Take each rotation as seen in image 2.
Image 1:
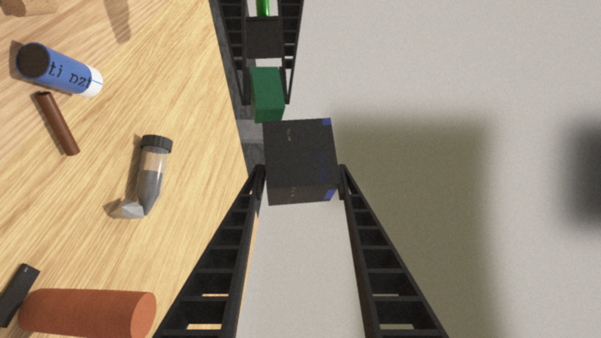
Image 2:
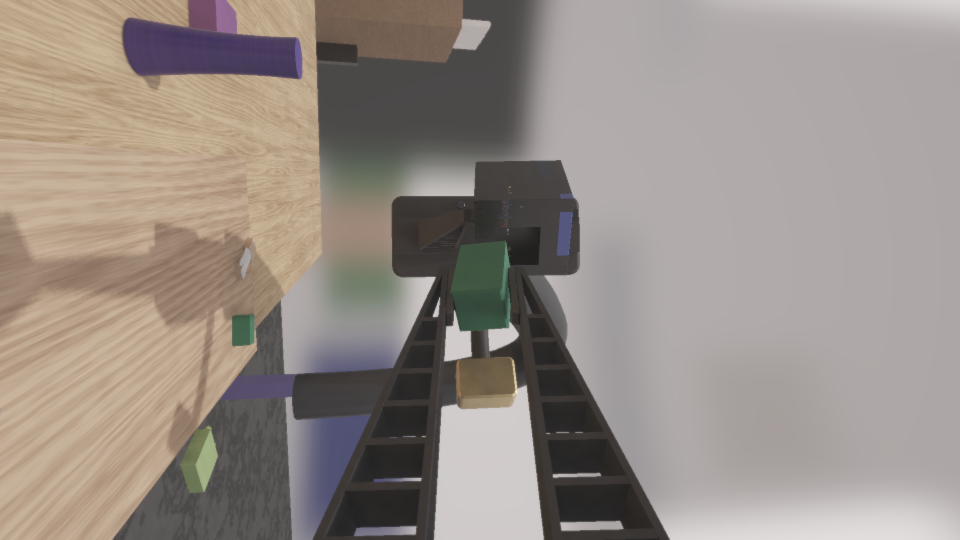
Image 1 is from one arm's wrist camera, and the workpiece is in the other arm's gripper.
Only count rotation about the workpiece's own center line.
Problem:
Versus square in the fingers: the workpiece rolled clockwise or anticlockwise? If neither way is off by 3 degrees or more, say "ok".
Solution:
Anticlockwise
